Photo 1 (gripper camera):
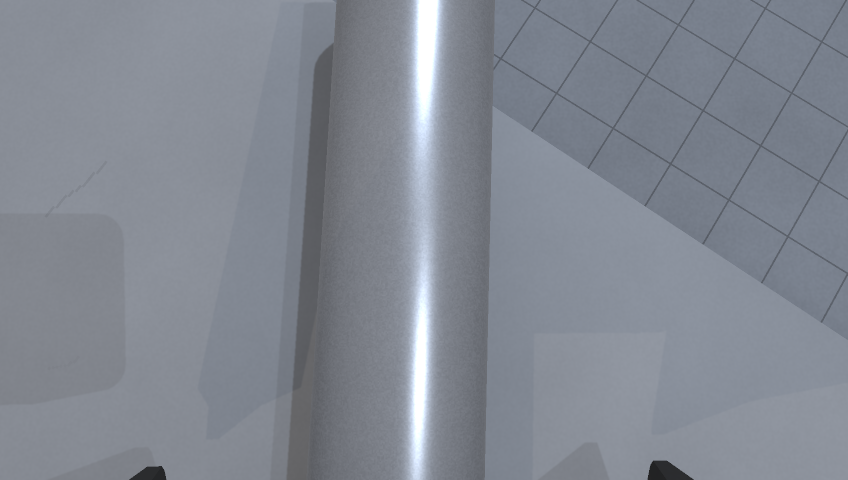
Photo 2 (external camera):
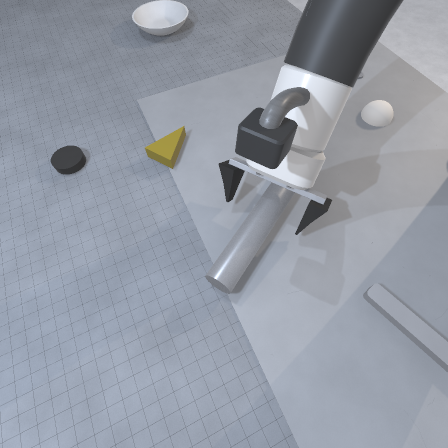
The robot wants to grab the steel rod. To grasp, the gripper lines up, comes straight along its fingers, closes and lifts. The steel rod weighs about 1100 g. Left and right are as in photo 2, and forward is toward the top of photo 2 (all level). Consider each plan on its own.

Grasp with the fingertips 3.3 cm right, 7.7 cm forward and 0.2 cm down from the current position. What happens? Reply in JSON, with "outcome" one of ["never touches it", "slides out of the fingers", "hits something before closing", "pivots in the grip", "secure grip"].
{"outcome": "pivots in the grip"}

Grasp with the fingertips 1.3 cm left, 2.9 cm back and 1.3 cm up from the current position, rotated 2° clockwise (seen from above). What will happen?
It slips out of the fingers as they lift.

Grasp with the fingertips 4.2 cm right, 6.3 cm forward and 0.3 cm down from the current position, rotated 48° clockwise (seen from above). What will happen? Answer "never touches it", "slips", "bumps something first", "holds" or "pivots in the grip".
pivots in the grip
